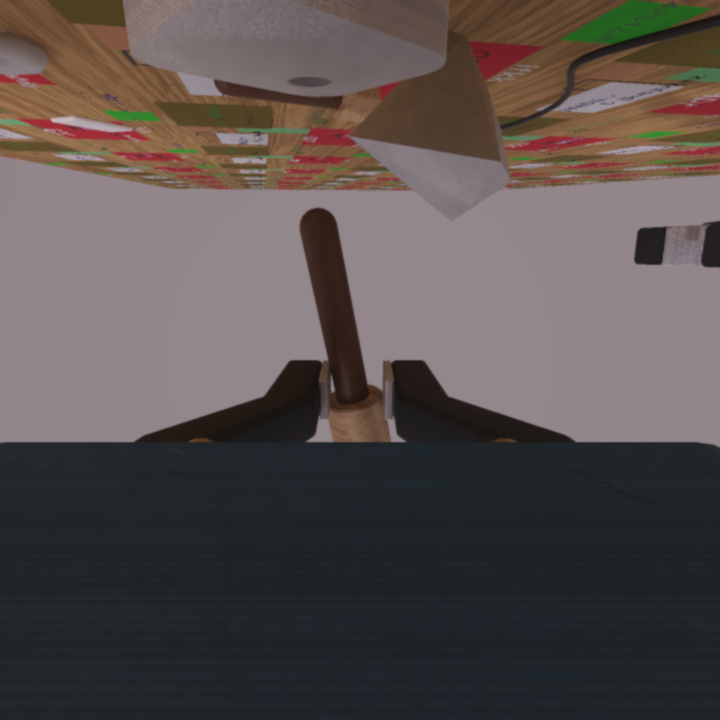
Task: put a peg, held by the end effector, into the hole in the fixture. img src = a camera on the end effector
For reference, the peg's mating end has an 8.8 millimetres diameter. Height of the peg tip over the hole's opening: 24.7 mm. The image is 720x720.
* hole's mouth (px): (310, 83)
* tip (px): (314, 208)
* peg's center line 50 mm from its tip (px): (354, 403)
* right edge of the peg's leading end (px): (323, 206)
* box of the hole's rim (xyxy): [288, 77, 332, 88]
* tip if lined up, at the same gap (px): (314, 208)
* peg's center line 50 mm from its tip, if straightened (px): (320, 409)
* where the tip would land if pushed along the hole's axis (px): (310, 83)

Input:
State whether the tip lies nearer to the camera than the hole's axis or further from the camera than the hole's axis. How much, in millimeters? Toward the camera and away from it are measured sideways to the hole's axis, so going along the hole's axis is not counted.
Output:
nearer, 0.1 mm

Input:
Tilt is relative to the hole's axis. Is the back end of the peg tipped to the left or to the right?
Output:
right

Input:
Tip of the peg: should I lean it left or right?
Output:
Right.
